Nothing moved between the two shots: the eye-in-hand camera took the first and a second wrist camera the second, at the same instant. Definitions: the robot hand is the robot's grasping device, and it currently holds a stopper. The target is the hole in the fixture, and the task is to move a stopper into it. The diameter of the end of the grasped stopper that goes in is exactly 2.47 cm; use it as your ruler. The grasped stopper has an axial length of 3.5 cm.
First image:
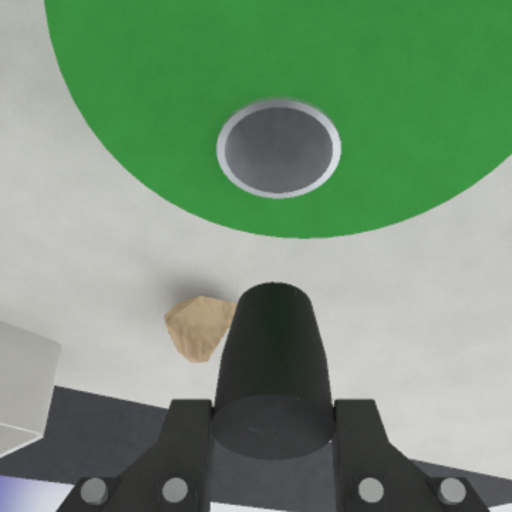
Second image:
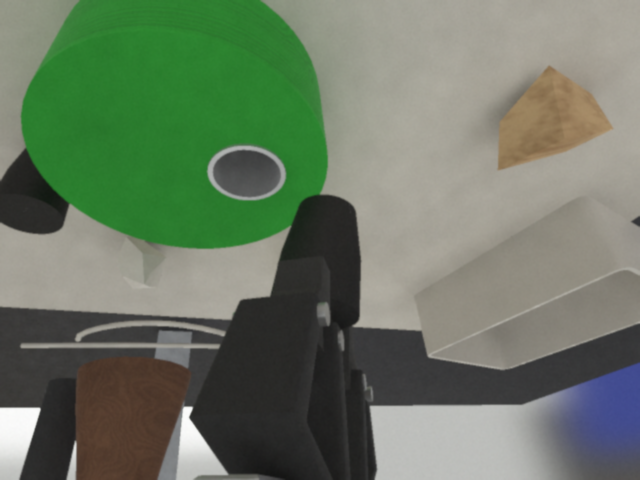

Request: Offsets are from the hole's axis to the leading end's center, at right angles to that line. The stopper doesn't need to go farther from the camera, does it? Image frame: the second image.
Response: Yes, it does.
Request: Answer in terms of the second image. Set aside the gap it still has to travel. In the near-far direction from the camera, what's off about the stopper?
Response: It's too near the camera.
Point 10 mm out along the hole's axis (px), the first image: [278, 185]
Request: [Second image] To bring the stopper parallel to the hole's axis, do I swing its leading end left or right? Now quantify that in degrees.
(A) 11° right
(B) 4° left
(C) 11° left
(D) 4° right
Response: C
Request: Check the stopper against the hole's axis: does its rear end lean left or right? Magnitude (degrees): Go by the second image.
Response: Left, 11°
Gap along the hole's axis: 24.6 mm
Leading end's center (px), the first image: [274, 309]
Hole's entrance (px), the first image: [278, 154]
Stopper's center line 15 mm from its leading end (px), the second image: [321, 251]
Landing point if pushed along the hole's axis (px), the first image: [274, 234]
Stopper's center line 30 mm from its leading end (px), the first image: [273, 409]
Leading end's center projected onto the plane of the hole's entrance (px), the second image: [321, 159]
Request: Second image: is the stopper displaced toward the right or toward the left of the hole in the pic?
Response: toward the right
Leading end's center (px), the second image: [327, 212]
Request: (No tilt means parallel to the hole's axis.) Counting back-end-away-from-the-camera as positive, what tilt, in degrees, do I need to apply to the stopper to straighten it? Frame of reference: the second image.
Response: -4 degrees
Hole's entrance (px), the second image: [247, 175]
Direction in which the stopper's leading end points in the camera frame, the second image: [0.12, -0.85, 0.52]
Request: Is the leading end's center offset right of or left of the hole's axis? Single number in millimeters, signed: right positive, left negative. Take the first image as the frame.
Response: -1.1
